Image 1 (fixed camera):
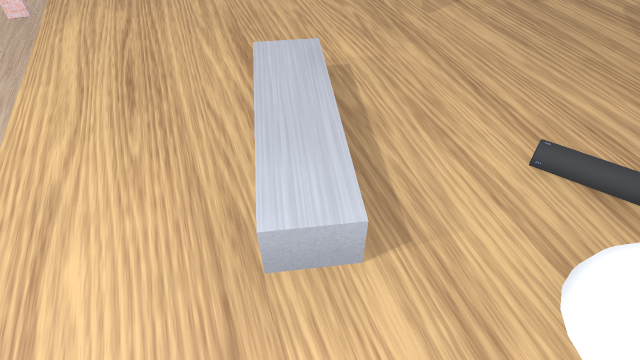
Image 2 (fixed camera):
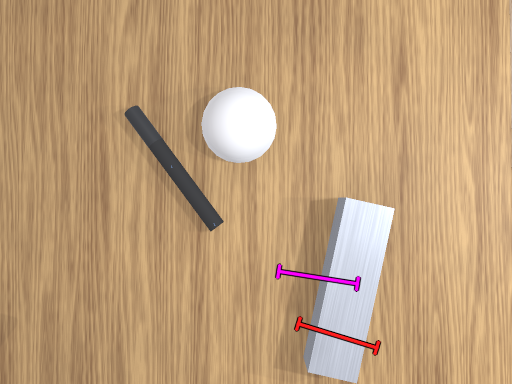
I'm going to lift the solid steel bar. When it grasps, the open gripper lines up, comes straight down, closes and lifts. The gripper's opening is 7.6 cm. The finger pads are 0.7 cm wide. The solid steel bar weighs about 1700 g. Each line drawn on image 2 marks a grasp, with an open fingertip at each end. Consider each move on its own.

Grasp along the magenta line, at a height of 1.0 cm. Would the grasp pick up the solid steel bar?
No.

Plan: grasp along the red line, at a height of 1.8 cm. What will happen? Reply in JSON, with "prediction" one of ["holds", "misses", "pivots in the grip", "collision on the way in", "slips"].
{"prediction": "pivots in the grip"}
